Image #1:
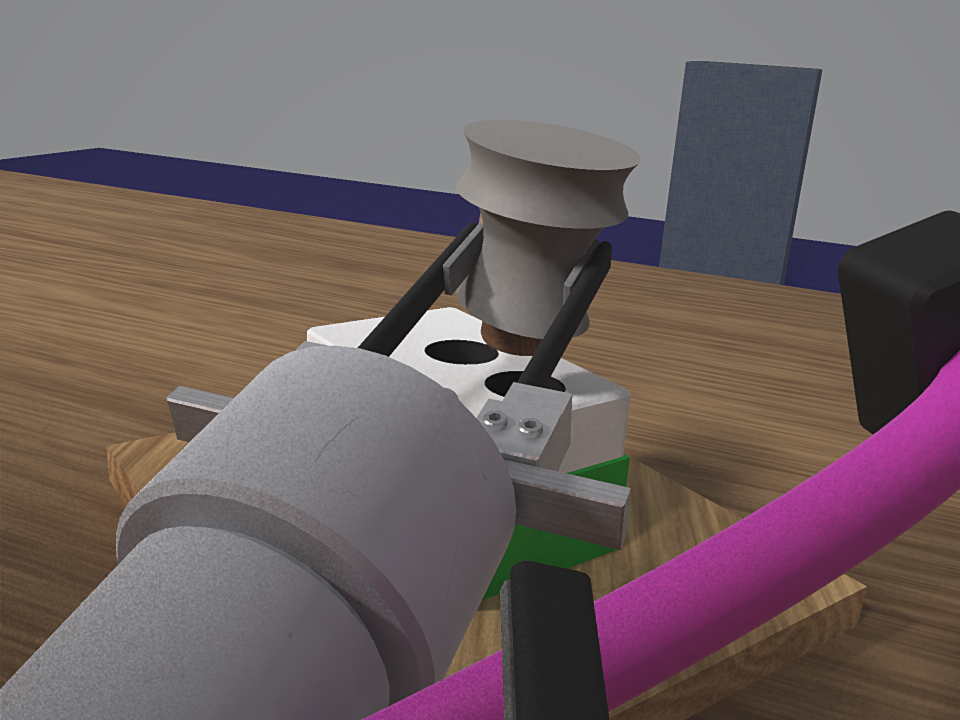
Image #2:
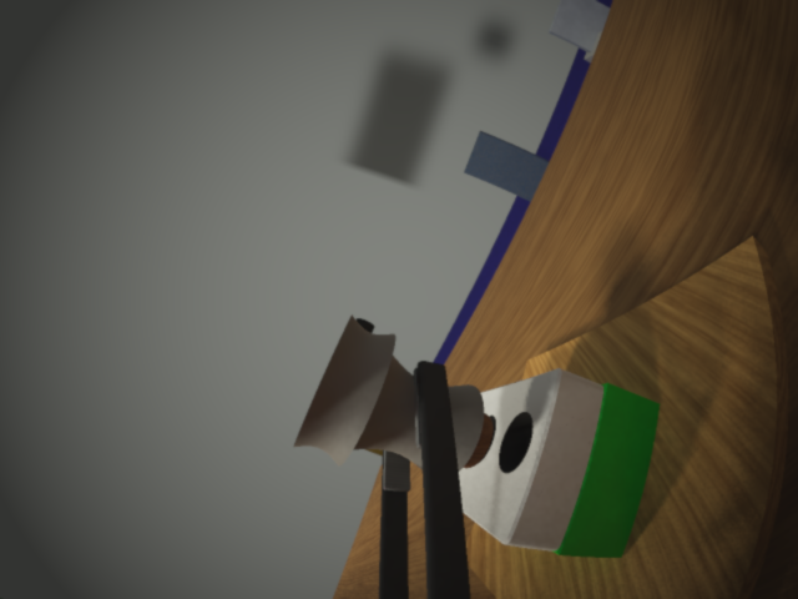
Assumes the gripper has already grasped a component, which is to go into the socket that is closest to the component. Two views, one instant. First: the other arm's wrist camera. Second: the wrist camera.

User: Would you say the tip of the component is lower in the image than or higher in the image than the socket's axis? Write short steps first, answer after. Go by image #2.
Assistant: Tip at (476, 441), socket at (514, 442)
Gap along the axis ≈ 15.7 mm
Pushed straight in, it lands at (510, 451)
Its miss has a component of 10.2 px down in the image
Scale that way ≈ 2.45 px/mm
Offset = 10.2 / 2.45 = 4.2 mm
Answer: lower

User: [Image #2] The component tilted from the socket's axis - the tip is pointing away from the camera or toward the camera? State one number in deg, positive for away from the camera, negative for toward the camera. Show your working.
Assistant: If it were straight, the component would be seen about 70° from end-on
It's seen about 62° from end-on
Its rear end leans 70 - 62 = 8° toward the camera, so its tip points away from the camera
Answer: 8

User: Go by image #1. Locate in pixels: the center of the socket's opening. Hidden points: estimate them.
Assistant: (525, 385)

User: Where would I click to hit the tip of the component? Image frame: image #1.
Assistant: (516, 340)

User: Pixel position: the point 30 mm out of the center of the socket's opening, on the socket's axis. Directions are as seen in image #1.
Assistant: (532, 296)

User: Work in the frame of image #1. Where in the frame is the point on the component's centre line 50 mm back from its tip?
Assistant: (543, 188)

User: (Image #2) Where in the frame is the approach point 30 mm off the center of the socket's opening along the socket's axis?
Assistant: (448, 420)

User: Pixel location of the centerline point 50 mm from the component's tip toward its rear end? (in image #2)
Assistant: (357, 396)

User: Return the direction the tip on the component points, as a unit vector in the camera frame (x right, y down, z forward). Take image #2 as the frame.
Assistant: [0.90, 0.42, 0.10]

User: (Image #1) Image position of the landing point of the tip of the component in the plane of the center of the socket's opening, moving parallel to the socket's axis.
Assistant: (512, 385)
